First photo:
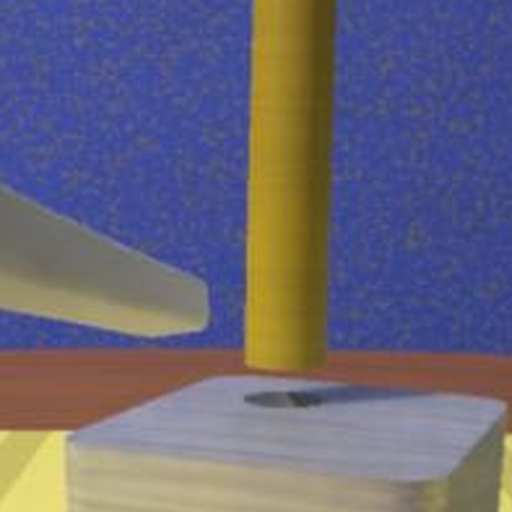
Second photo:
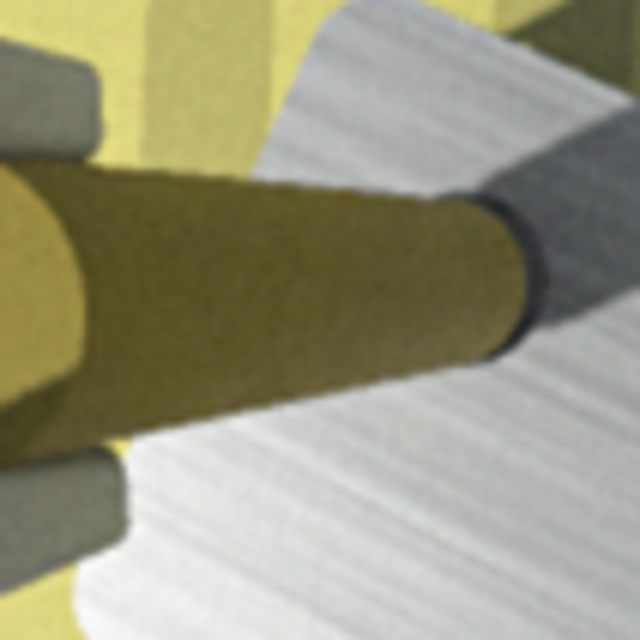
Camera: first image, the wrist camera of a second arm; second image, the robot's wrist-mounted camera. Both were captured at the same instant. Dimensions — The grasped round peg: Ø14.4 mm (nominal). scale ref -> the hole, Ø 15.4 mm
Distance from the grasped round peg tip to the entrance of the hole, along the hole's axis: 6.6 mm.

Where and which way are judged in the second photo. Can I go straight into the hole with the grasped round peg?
Yes. It's lined up and straight, so push it straight in.
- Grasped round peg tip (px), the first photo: (285, 363)
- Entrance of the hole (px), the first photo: (284, 399)
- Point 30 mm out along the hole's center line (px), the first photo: (289, 232)
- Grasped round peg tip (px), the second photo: (441, 283)
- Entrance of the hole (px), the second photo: (461, 278)
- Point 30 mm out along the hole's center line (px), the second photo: (363, 284)
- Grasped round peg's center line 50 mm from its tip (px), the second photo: (239, 295)
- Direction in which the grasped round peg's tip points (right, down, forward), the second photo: [0.30, -0.08, 0.95]
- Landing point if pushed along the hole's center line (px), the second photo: (460, 282)
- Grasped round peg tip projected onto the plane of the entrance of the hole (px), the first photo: (284, 399)
